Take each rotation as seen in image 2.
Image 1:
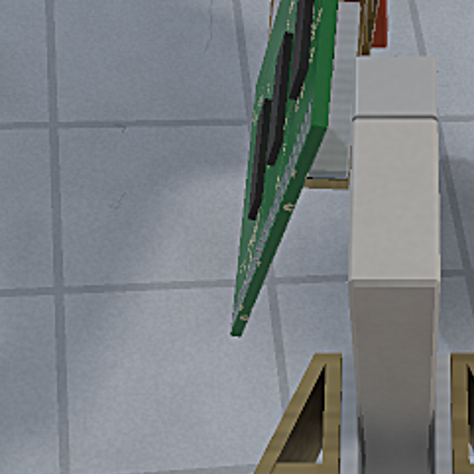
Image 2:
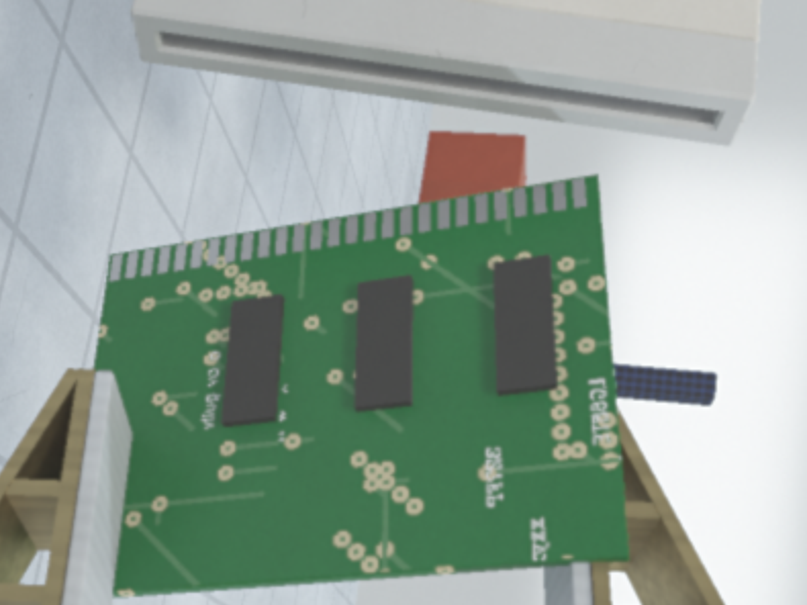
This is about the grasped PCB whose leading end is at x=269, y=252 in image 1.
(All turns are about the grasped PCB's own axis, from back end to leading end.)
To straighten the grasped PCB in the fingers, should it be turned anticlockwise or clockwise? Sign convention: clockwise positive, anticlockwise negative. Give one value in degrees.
17
